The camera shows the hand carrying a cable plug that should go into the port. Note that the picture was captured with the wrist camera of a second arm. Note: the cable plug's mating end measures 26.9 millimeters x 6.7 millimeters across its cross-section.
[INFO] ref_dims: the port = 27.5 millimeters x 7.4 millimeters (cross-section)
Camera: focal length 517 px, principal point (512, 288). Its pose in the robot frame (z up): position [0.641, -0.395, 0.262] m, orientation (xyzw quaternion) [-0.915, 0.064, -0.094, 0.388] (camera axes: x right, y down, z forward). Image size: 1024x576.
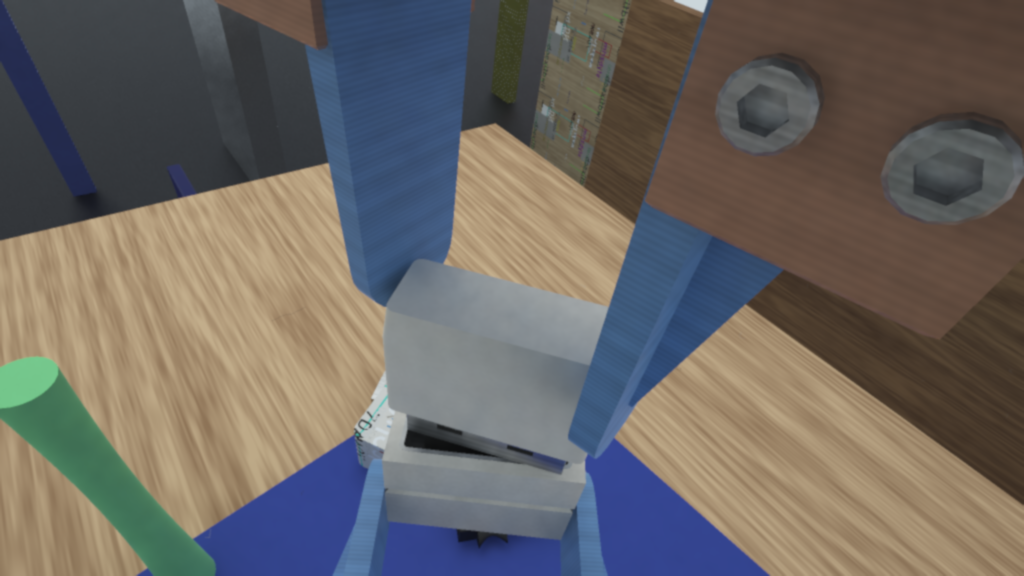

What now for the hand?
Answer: Twist the cable plug 11° counterclockwise, as seen from its rear end. Then push it straight in.

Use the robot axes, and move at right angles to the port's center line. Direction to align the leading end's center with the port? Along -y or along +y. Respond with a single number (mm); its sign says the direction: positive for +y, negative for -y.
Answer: -0.1

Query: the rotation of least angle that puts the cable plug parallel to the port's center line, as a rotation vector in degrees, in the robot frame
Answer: [-1, 1, 0]

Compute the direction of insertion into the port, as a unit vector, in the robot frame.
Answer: [0.00, -0.02, -1.00]

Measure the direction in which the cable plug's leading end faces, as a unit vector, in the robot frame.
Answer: [0.01, -0.01, -1.00]

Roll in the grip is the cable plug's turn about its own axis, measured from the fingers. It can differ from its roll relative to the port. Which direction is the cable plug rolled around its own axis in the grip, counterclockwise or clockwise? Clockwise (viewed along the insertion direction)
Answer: counterclockwise

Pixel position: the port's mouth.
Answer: (488, 436)

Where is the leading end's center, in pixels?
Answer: (488, 435)

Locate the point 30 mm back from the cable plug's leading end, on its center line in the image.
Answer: (507, 313)

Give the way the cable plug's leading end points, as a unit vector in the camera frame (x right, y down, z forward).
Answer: [-0.11, 0.73, 0.68]

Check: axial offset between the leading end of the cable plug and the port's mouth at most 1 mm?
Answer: yes

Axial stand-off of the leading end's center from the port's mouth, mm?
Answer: 0.2 mm

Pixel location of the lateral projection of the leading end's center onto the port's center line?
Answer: (488, 435)

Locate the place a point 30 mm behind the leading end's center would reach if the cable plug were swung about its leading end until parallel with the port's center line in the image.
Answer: (508, 311)

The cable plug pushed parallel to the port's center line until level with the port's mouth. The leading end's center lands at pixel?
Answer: (488, 436)
